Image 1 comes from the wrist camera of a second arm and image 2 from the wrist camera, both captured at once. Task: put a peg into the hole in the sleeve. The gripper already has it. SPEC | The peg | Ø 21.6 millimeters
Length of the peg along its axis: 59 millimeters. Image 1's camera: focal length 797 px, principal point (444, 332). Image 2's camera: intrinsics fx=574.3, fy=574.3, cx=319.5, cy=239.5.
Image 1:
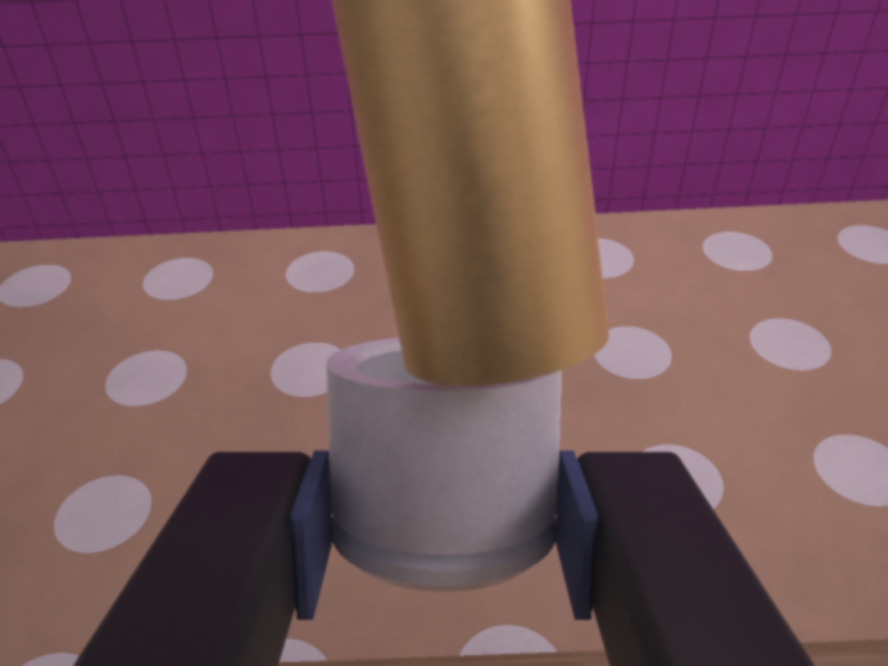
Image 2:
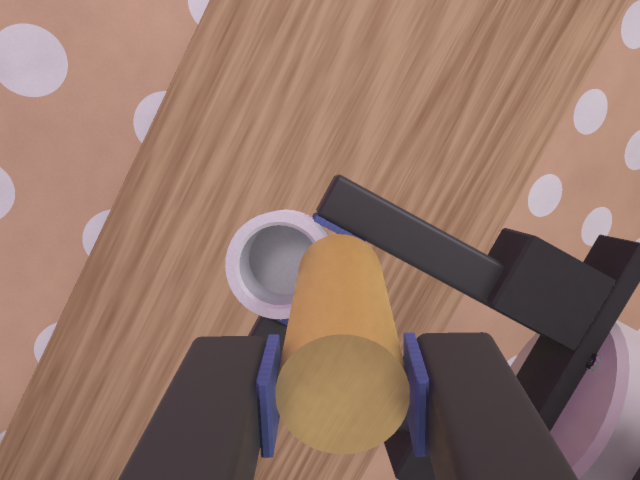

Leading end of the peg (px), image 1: (505, 345)
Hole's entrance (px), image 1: (444, 359)
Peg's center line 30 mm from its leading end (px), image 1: (457, 47)
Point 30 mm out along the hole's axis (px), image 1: (444, 110)
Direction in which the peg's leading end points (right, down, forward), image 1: [0.17, 0.94, 0.29]
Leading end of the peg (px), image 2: (339, 274)
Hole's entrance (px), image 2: (279, 265)
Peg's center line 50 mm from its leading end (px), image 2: (341, 367)
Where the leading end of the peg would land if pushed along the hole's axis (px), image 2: (339, 271)
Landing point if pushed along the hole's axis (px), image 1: (504, 392)

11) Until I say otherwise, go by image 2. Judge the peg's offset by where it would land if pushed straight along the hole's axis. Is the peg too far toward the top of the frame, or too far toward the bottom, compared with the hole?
Too far toward the bottom

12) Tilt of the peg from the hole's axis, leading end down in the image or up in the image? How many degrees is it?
Up, 11 degrees

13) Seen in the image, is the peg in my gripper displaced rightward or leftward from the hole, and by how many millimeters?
Rightward, 16 mm

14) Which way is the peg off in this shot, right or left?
It's off to the right.

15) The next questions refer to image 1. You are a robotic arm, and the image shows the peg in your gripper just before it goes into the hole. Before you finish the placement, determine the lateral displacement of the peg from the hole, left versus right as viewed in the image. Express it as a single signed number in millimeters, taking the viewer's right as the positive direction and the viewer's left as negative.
+7 mm

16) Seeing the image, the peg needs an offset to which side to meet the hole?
The left

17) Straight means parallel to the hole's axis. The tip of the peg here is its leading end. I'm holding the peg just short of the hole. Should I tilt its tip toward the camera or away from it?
Toward the camera.
